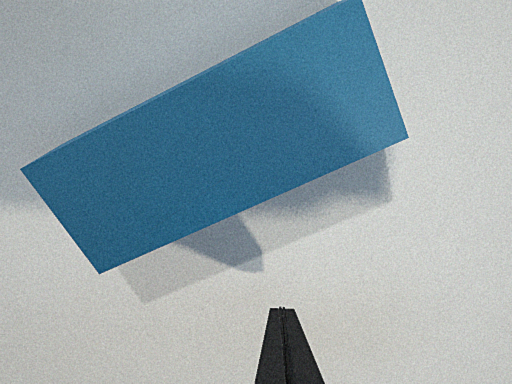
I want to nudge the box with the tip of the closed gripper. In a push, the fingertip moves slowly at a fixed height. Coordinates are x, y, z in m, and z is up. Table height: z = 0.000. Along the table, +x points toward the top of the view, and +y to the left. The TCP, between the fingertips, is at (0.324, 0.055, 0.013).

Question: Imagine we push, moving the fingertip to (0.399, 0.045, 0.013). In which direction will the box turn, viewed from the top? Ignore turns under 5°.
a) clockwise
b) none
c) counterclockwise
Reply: c
